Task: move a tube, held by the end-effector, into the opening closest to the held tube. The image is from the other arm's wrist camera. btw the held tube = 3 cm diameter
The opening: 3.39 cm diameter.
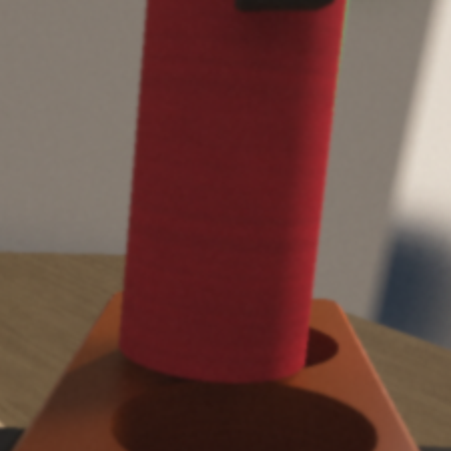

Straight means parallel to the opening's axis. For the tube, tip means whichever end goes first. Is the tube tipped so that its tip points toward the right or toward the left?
Its tip points toward the left.

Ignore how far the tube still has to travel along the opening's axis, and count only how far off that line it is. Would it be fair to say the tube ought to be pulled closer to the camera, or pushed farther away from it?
pushed

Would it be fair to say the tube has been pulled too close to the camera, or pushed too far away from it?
pulled

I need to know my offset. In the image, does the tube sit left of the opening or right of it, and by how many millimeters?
Left of it, 5 mm
